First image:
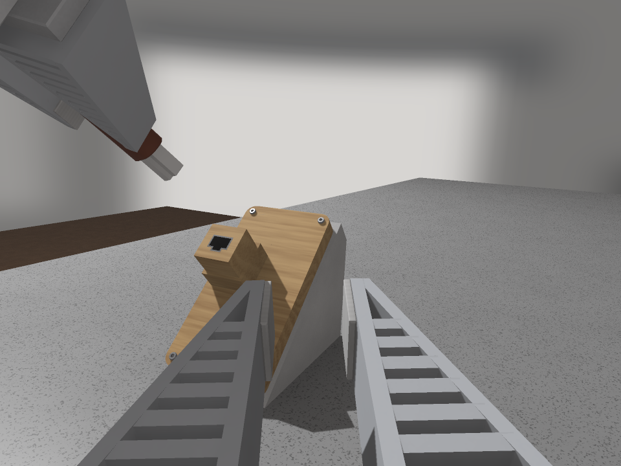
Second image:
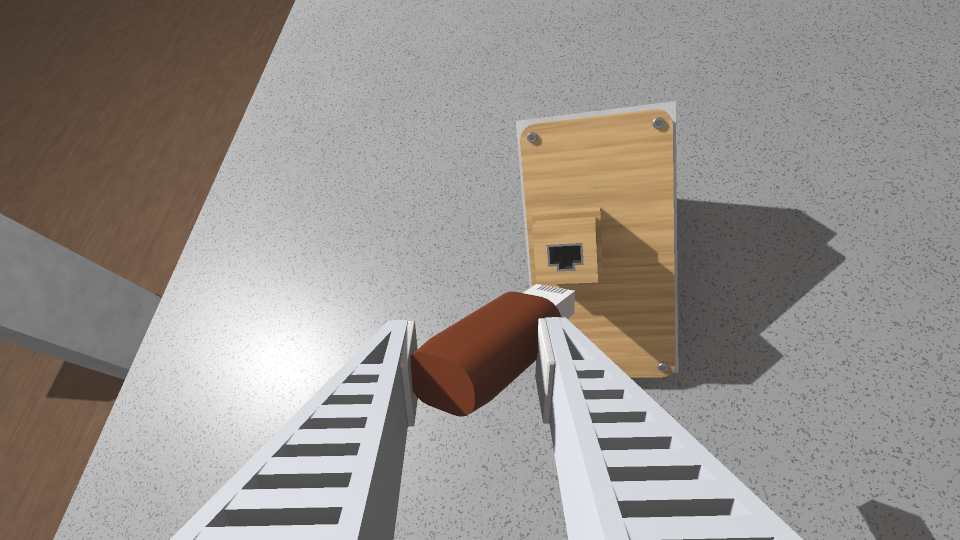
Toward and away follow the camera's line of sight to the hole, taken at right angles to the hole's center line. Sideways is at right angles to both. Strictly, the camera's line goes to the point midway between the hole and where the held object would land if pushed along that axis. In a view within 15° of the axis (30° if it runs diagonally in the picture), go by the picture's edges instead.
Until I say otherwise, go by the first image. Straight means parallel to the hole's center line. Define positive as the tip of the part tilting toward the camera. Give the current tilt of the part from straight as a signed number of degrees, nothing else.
16.6
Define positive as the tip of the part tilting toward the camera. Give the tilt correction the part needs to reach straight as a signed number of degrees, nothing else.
-16.6
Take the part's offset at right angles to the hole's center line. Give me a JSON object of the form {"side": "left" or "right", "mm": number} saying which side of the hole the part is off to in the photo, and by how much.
{"side": "right", "mm": 0.8}
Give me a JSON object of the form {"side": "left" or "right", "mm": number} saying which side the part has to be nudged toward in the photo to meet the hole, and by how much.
{"side": "left", "mm": 0.8}
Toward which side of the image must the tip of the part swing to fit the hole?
Left
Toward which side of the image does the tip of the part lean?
Right
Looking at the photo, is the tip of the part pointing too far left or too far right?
It's pointing too far right.
